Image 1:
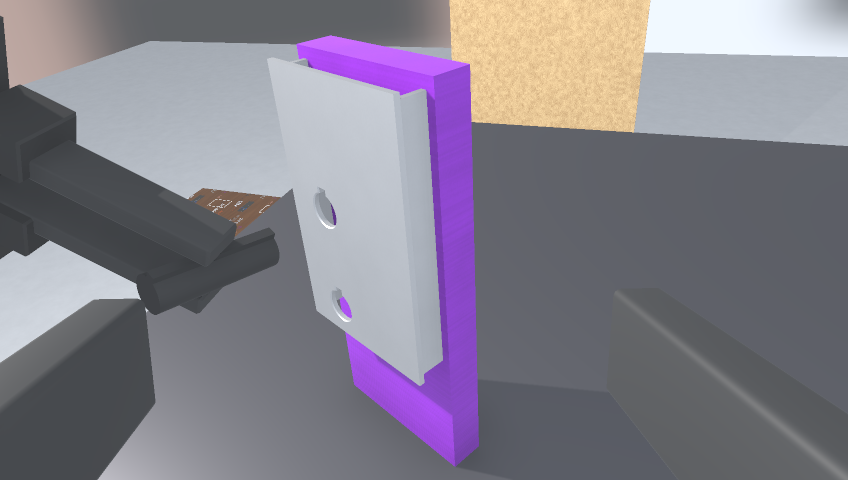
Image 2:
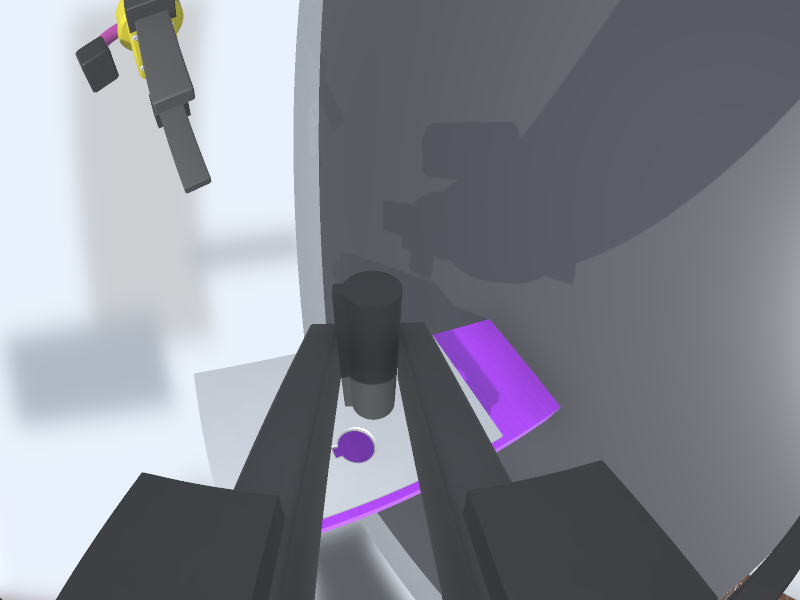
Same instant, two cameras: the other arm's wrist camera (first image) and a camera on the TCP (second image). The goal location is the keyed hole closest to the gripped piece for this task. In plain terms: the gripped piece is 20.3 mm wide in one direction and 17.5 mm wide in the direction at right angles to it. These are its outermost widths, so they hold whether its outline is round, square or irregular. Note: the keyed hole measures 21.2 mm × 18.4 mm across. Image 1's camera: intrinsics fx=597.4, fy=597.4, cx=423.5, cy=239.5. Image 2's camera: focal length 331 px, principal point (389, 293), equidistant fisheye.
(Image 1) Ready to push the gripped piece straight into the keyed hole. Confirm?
No. Tilt the gripped piece's back end 3° down in the image and 11° away from the camera, pivoting on its tip. Turn it 24° counterclockwise, as seen from its back end. Shift the gripped piece 4.9 mm up in the image and 1.3 mm away from the camera. Then slide it straight in.
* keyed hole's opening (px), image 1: (324, 210)
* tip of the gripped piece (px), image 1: (267, 248)
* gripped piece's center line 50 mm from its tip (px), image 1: (167, 287)
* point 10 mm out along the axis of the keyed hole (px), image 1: (307, 218)
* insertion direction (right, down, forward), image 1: [0.73, -0.40, 0.56]
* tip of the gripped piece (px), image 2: (373, 401)
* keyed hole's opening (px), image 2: (356, 444)
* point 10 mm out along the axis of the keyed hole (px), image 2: (359, 436)
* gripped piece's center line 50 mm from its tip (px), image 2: (372, 309)
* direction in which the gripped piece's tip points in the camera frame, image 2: [-0.03, 0.79, 0.61]
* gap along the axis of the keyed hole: 35.8 mm
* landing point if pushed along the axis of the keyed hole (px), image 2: (360, 436)
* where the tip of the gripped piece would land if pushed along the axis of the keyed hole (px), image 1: (329, 219)

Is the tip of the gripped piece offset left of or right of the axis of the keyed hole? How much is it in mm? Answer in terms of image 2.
right, 0.1 mm
